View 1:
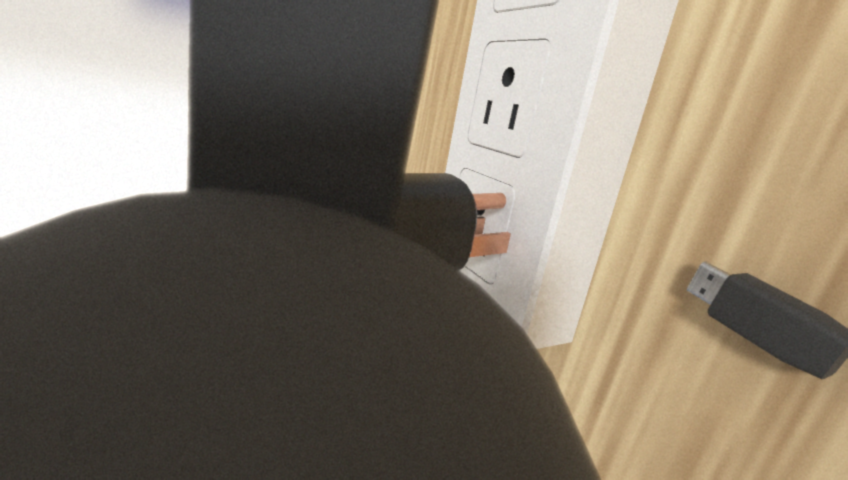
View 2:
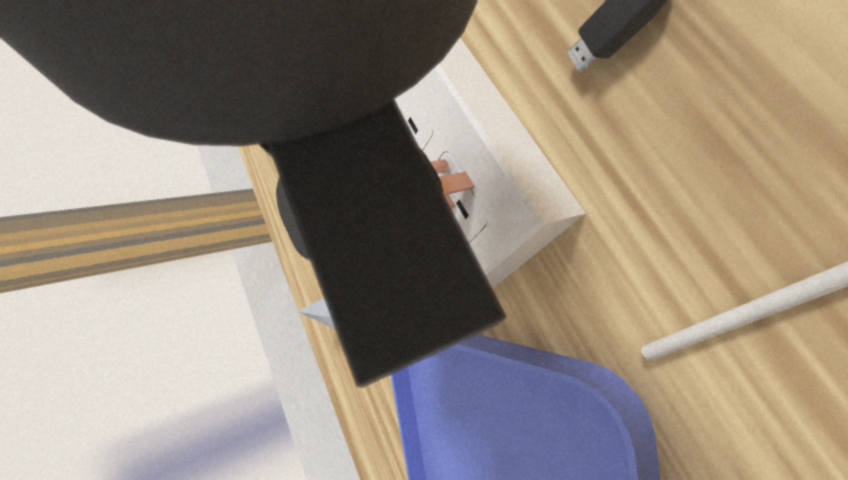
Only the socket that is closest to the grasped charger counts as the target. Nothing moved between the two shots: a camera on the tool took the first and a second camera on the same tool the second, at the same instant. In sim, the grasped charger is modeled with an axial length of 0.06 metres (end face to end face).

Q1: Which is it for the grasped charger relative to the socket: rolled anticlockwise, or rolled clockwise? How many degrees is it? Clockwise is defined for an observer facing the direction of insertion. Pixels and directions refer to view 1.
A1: Clockwise, 3°

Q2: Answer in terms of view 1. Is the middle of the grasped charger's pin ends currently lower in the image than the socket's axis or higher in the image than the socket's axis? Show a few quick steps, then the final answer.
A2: Tip at [498, 218], socket at [476, 223]
Gap along the axis ≈ 0.8 mm
Pushed straight in, it lands at [500, 218]
Its miss has a component of 5.4 px toward the top of the picture
Scale that way ≈ 3.12 px/mm
Offset = 5.4 / 3.12 = 1.7 mm
Answer: Higher

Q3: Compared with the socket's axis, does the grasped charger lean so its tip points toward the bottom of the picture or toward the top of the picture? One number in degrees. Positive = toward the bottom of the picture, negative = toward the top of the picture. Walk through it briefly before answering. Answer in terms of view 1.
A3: Tip at [498, 218]
30 mm back along its center line: [412, 224]
If it were straight, that would be at [412, 217]
The difference has a component of 7.5 px toward the bottom of the picture
At about 3.67 px/mm, that's 7.5 / 3.67 = 2.0 mm
Its tail end leans asin(2.0 / 30) = 4° that way, so its tip points toward the top of the picture
Answer: -4

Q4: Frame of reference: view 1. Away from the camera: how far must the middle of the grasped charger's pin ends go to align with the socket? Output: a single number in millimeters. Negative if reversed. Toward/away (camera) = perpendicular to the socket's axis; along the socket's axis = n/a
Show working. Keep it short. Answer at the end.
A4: View 1: tip at [498, 218], socket at [476, 223]
View 2: tip at [453, 178], socket at [447, 208]
Let g be the gap along the axis, d the offset away from view 1's camera, and s the offset downward in view 1
s ≈ -1.7 mm
In view 1 it looks -6.7 mm out along the axis: 0.8 g + 0.6 d = -6.7
In view 2 it looks -10.0 mm across the axis (down is positive): 0.73 d + 0.68 s = -10.0
Solving: g = 0.7 mm, d = -12.1 mm
Answer: 12.1
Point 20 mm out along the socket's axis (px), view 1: [424, 223]
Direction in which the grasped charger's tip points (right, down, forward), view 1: [0.88, -0.07, 0.48]
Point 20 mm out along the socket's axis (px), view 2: [403, 216]
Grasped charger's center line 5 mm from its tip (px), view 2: [442, 180]
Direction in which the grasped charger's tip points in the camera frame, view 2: [0.76, -0.23, 0.61]
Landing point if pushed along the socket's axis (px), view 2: [454, 178]
